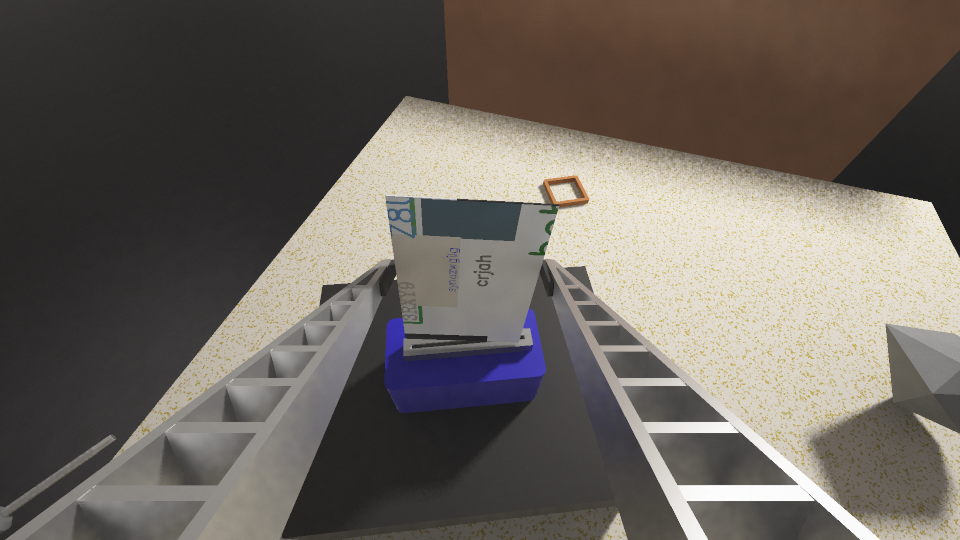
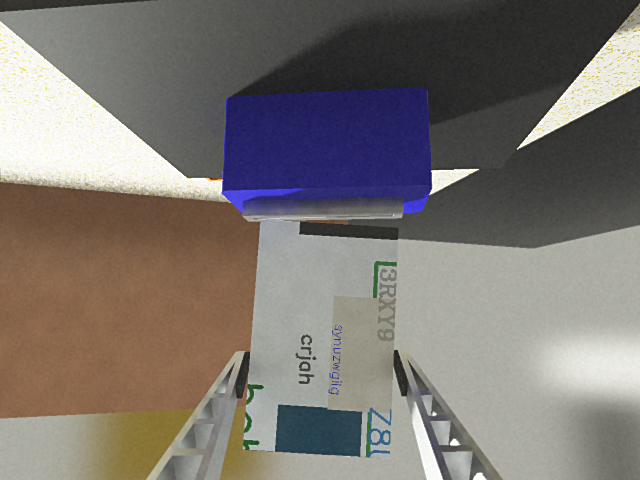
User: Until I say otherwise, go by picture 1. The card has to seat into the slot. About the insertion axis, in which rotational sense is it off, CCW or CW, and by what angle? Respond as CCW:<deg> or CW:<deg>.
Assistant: CW:5.7
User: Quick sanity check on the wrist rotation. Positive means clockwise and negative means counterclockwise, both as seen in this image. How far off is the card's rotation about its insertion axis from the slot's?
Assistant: 5.7°
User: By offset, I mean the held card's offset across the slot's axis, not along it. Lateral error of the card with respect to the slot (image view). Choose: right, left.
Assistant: Left
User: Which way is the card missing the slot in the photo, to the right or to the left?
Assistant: It's missing it to the left.
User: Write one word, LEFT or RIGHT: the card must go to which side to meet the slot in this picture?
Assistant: RIGHT
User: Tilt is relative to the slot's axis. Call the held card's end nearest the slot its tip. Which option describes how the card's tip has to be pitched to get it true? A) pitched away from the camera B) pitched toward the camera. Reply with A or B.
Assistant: A
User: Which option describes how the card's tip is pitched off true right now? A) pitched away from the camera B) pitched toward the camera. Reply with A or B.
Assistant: B
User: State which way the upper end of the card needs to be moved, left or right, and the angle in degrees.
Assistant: Left, 3.5 degrees
